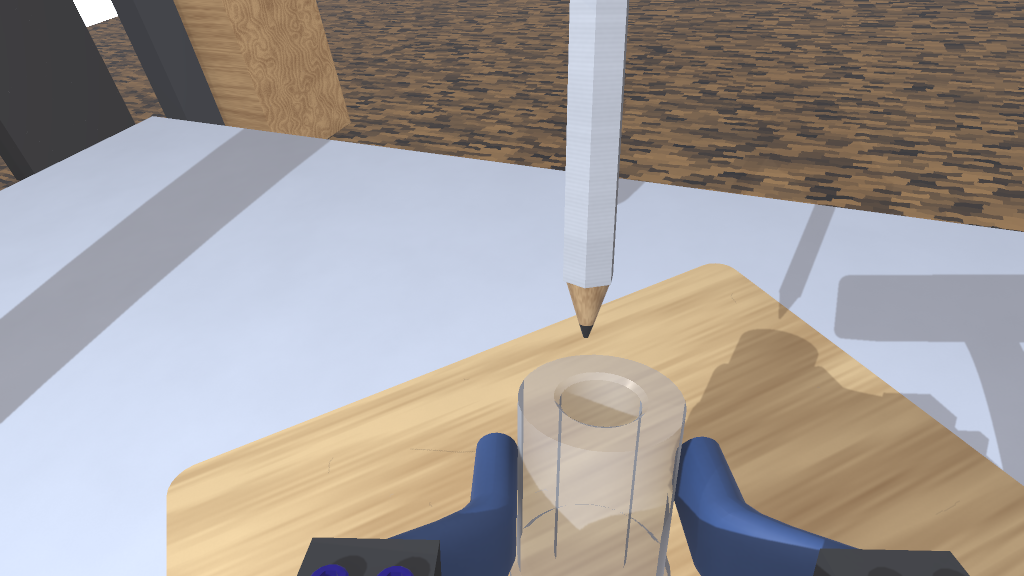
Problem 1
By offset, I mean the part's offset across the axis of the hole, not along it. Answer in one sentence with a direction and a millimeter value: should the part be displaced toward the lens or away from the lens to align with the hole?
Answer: It should be displaced 2 mm toward the lens.
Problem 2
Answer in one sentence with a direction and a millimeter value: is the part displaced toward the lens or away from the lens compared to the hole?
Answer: It is displaced 2 mm away from the lens.
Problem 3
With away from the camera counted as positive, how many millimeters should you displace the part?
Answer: -2 mm
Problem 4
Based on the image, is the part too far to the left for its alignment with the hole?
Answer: Yes
